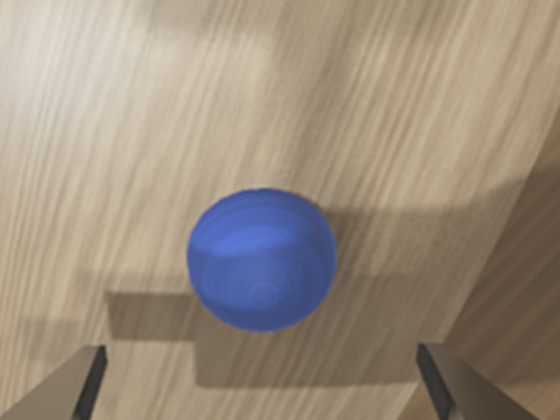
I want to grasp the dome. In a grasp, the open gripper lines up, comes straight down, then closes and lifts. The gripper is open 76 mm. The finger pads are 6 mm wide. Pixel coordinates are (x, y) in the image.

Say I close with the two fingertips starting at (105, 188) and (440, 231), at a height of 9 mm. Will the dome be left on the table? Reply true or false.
true
